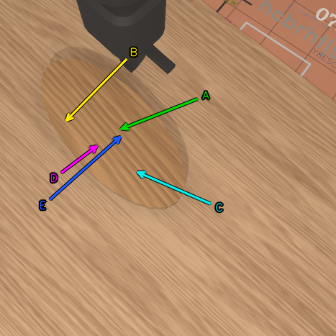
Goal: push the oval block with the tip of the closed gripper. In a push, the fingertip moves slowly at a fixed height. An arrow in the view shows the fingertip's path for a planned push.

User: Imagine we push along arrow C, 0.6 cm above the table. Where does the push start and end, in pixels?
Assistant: From (209, 203) to (138, 172)

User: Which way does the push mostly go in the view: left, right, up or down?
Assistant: left

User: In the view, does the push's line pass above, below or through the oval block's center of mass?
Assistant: Below it

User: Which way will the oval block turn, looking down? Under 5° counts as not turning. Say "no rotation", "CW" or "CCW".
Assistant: CW
